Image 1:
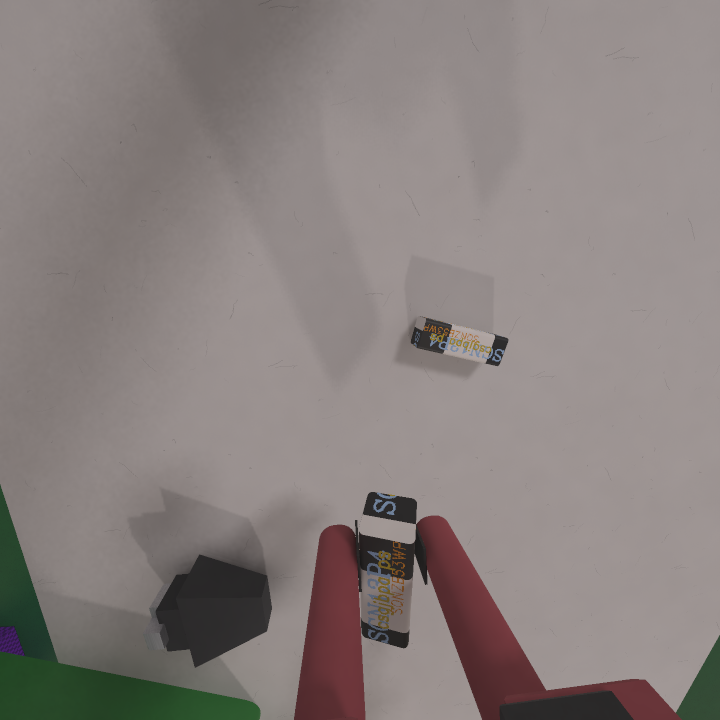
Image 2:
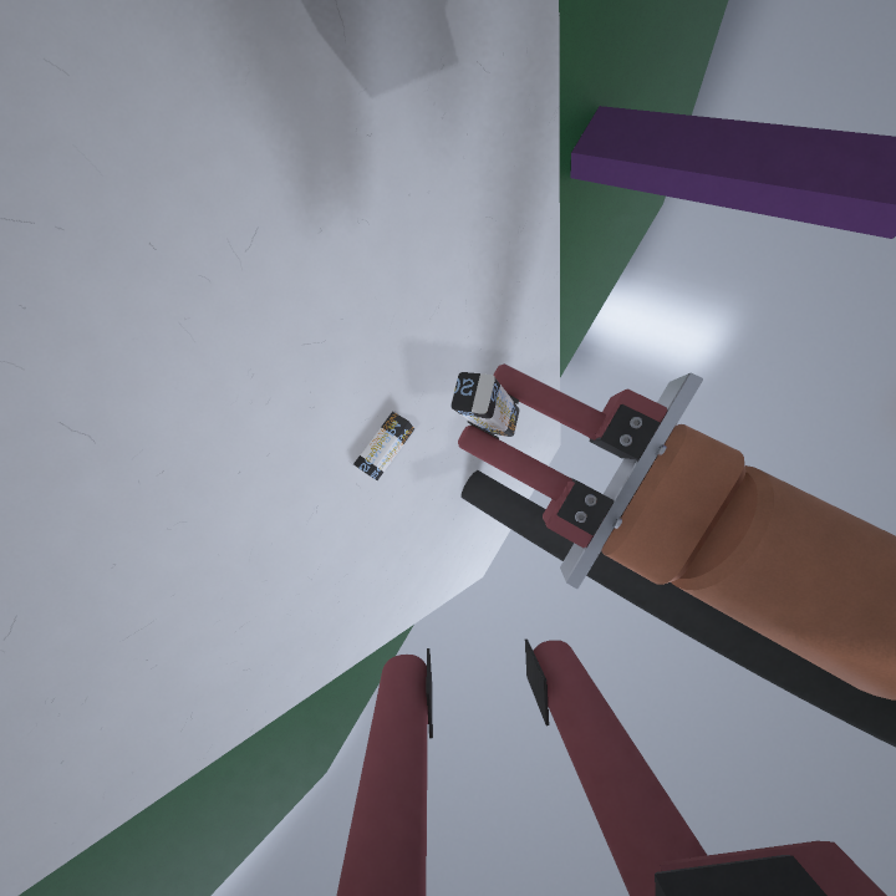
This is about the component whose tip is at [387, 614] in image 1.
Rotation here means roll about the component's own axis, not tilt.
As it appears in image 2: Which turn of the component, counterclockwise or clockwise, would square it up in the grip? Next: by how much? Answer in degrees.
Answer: clockwise, 17 deg
